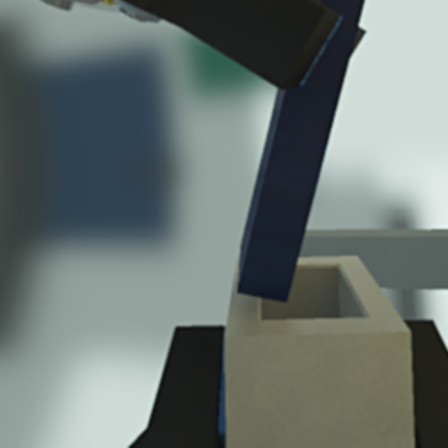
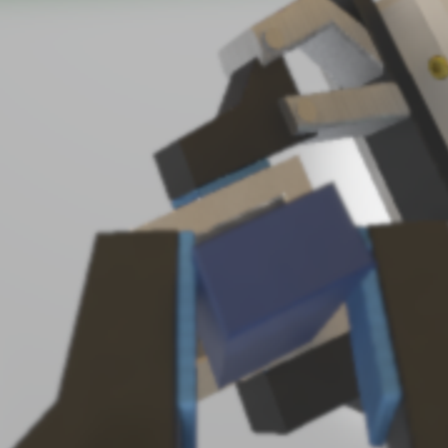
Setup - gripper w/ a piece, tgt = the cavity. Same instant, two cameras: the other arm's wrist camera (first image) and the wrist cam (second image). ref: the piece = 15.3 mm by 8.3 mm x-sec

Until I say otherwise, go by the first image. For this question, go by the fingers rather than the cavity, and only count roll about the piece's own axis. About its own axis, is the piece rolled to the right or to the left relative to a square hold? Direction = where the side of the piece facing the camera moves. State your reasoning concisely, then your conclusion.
Across its tip, its midline runs from (238, 268) to (283, 277)
Square in the fingers, that would run from (240, 263) to (282, 282)
So it's rolled about 22° to the right
=> right
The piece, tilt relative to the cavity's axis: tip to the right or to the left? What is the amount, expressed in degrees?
left, 14 degrees
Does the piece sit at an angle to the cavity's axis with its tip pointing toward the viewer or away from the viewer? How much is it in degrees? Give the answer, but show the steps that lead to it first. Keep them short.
If it were straight, the piece would be seen about 71° from end-on
It's seen about 60° from end-on
Its tail end leans 71 - 60 = 11° toward the viewer, so its tip points away from the viewer
=> away, 11 degrees
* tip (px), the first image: (261, 272)
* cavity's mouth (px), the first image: (305, 287)
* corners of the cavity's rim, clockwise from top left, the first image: (260, 266), (338, 264), (365, 315), (260, 318)
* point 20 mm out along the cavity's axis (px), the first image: (302, 173)
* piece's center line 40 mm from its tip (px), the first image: (315, 52)
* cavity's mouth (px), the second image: (238, 278)
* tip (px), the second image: (254, 335)
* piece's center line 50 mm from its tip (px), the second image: (279, 266)
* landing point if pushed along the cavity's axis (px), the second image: (254, 331)
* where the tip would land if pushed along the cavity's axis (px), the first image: (261, 287)
